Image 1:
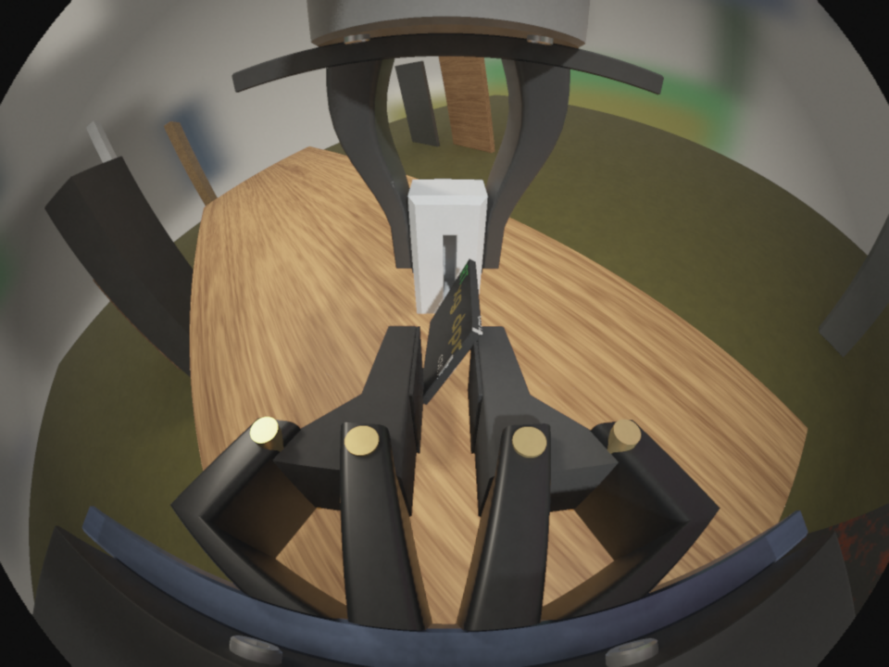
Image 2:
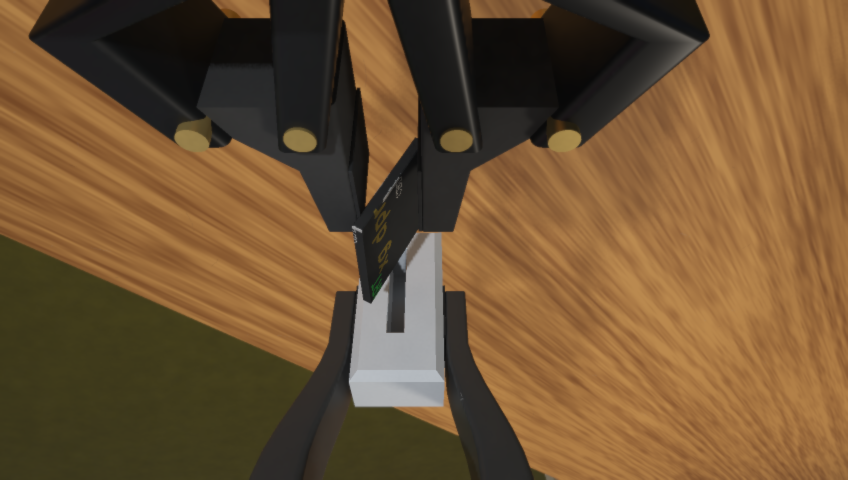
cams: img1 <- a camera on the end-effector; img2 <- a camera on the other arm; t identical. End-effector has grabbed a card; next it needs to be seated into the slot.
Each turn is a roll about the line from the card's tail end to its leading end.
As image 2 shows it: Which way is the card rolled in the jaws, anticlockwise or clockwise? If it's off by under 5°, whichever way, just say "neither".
clockwise

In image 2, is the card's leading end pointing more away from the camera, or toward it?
away

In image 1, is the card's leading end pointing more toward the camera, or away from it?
away

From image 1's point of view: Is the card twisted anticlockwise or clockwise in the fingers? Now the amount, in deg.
27° clockwise
